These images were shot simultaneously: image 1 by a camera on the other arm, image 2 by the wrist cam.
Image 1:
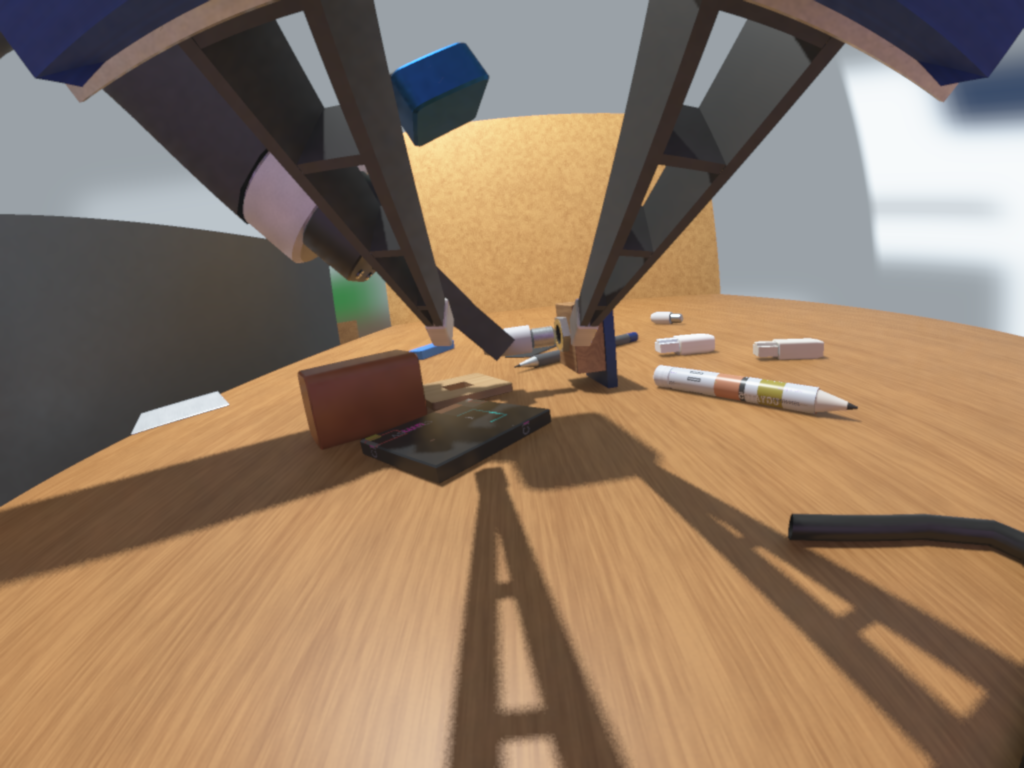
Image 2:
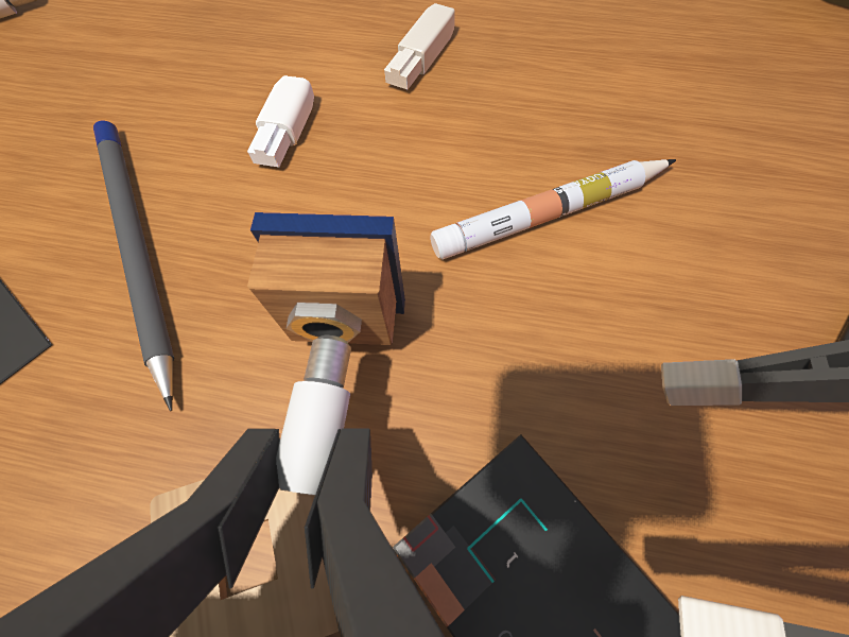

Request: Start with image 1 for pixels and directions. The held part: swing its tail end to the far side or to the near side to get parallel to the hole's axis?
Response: near side
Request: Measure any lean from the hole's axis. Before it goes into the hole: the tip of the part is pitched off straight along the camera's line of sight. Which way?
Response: Toward the lens
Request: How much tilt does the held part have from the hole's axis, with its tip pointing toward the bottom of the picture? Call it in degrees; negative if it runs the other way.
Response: -1
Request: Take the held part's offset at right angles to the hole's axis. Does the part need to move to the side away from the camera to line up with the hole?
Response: Yes
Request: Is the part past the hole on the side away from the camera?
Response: No
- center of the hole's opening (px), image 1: (558, 334)
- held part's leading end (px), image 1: (555, 335)
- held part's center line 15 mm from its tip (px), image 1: (527, 339)
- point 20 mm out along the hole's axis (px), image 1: (523, 338)
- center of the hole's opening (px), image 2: (322, 330)
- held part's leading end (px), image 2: (333, 340)
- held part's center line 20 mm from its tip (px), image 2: (317, 412)
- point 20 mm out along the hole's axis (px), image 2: (311, 400)
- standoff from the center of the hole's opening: 3 mm
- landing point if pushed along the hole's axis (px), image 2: (334, 330)
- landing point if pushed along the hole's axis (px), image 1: (560, 334)
